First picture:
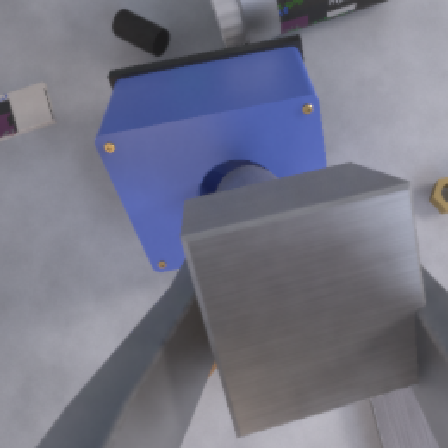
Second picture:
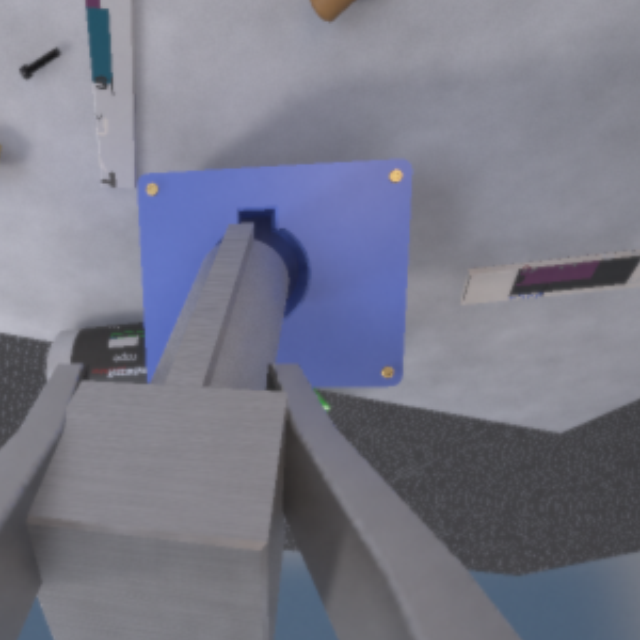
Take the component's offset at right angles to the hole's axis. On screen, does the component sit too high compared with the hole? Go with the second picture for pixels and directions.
No
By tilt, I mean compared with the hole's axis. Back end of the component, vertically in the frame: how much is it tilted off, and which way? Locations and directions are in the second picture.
24°, down
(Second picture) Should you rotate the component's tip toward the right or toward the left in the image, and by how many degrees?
Toward the left, 6°
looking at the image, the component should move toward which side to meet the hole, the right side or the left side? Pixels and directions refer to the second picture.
the right side
